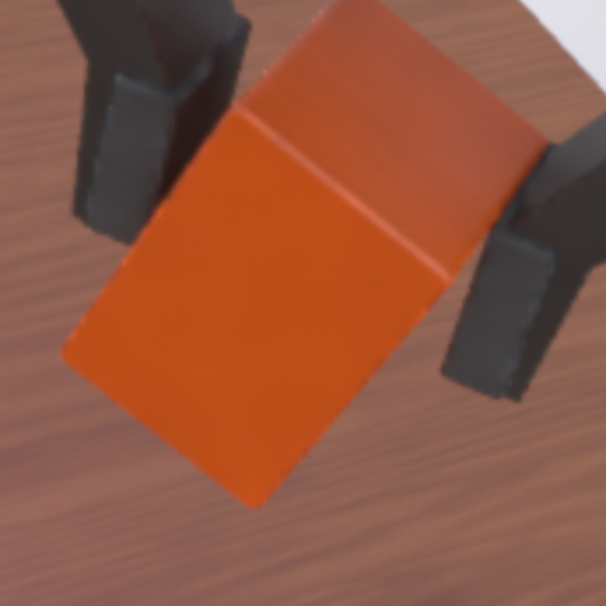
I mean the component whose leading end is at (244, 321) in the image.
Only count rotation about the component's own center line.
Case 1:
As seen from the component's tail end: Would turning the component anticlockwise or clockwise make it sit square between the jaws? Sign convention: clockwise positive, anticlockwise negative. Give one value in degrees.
18
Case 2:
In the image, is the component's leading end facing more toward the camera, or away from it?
Toward
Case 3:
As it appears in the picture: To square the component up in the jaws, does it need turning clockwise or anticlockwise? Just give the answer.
Anticlockwise
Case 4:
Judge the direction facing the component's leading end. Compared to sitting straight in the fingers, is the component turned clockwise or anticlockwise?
Clockwise
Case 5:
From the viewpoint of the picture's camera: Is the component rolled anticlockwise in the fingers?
No
